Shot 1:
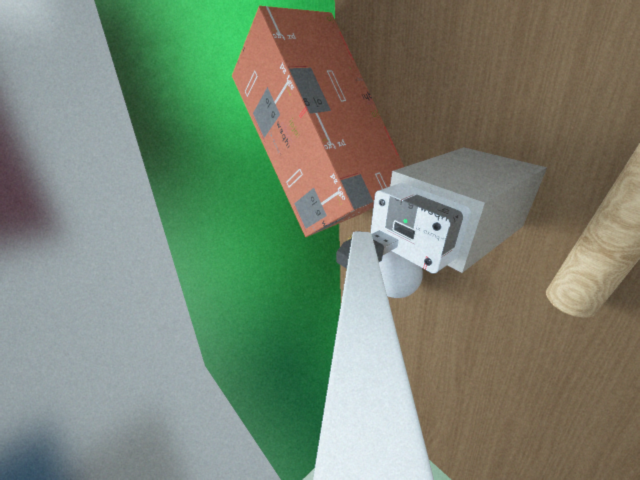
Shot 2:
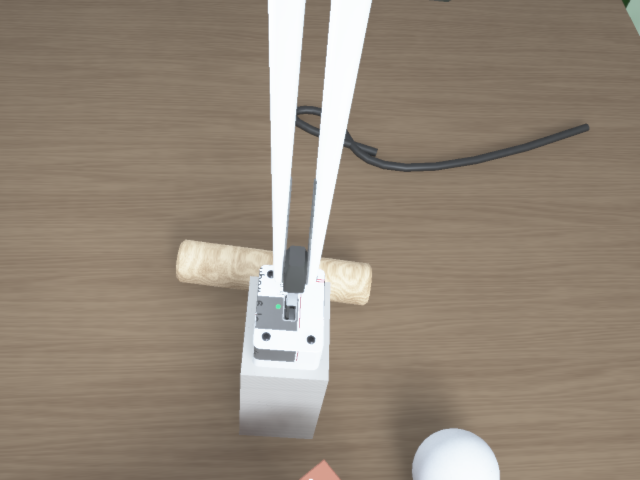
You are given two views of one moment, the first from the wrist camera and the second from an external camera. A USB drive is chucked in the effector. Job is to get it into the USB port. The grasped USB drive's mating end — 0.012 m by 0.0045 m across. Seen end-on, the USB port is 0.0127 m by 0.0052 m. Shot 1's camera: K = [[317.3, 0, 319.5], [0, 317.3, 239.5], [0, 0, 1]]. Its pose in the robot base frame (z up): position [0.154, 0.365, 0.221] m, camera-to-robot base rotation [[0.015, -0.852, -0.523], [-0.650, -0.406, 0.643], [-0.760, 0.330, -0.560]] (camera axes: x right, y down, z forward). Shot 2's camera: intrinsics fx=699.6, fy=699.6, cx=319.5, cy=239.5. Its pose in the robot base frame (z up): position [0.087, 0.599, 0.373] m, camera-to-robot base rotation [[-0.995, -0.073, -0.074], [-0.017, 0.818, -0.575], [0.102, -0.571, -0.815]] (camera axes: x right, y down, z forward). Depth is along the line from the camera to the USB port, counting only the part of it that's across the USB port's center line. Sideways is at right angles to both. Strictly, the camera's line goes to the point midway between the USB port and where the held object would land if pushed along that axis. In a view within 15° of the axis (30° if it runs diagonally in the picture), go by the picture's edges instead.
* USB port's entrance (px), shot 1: x=404, y=230
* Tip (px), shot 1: x=388, y=238
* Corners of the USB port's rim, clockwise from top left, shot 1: x=394, y=221, x=415, y=230, x=413, y=239, x=393, y=229
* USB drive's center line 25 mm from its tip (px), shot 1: x=352, y=257
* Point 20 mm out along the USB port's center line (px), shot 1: x=378, y=243
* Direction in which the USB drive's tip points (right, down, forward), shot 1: [0.76, -0.33, 0.56]
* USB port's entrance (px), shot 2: x=290, y=307
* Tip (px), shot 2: x=292, y=293
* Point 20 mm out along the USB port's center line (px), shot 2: x=293, y=284
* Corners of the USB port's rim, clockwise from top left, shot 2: x=285, y=295, x=296, y=295, x=295, y=320, x=283, y=319
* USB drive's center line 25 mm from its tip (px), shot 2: x=296, y=262
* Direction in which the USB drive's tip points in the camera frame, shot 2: [-0.10, 0.57, 0.81]
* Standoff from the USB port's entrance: 12 mm
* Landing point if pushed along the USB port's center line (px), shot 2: x=290, y=307
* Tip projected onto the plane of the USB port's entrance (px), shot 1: x=404, y=230
